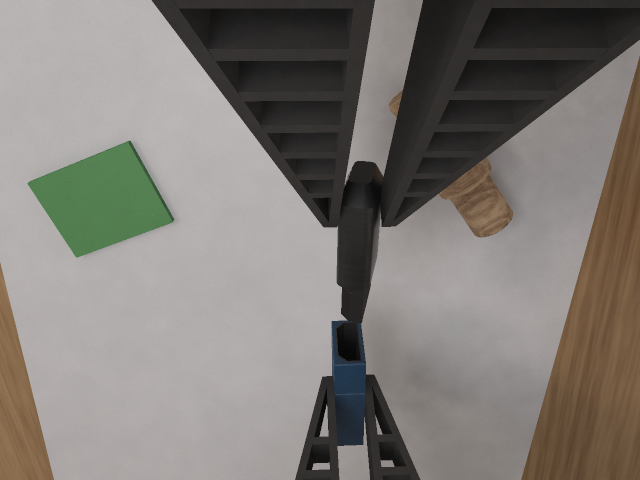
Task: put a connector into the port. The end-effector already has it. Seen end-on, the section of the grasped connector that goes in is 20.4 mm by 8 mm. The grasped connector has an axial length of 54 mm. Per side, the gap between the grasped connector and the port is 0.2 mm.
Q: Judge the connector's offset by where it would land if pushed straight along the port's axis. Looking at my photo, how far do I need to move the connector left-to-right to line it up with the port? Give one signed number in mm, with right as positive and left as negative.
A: -2.7 mm
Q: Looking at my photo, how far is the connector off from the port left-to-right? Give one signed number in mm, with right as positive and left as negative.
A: +2.7 mm
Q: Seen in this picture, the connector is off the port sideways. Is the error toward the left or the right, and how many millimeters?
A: Toward the right, 2.7 mm
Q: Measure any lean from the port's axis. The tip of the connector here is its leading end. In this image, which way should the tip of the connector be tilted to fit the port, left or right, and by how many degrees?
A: Right, 2 degrees
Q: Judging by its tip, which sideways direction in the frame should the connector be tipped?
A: Right
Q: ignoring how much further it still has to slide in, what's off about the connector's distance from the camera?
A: it's too close
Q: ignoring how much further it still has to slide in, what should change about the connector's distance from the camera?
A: make it farther
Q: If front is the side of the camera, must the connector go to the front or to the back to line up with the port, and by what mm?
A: To the back, 5.4 mm.
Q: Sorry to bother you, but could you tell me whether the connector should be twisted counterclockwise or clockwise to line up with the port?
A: Counterclockwise
